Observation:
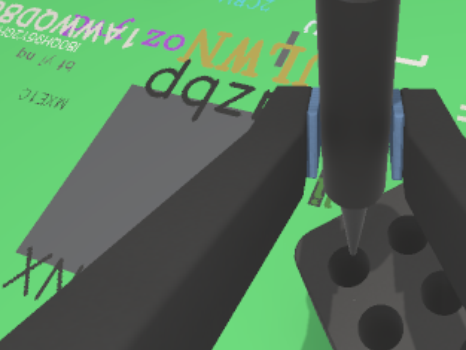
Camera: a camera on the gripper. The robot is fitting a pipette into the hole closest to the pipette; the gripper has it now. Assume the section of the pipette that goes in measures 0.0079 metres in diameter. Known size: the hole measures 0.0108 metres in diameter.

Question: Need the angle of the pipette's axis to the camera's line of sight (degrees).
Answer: 25 degrees
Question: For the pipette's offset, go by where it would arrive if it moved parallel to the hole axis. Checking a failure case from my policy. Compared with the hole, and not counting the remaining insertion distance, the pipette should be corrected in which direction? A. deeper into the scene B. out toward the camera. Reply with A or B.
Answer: B
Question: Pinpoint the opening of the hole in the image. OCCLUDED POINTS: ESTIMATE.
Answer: (348, 266)
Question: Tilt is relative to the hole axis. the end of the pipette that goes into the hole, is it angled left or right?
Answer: left
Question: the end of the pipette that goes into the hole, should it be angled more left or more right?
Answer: right
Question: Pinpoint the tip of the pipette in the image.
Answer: (353, 252)
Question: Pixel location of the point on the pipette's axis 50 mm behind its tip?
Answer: (355, 139)
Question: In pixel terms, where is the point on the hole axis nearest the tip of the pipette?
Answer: (347, 260)
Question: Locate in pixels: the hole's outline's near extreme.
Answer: (354, 286)
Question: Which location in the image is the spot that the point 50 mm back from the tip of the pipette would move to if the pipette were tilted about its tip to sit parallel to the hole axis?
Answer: (320, 139)
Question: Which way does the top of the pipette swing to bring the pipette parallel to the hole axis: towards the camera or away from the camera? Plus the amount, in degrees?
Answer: away, 2 degrees
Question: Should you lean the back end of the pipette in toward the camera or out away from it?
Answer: away
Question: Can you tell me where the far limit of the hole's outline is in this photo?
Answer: (343, 246)
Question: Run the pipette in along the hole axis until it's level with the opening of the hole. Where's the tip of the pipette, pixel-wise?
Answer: (354, 258)
